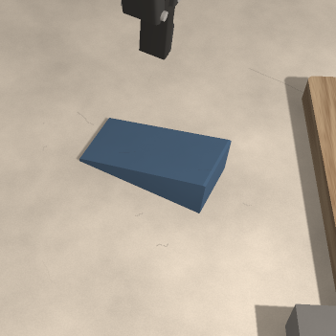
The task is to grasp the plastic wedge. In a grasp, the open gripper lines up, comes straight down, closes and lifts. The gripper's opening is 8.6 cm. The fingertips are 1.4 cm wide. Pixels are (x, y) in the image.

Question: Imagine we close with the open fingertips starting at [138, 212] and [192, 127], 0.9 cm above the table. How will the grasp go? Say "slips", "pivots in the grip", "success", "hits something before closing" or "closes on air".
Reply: success
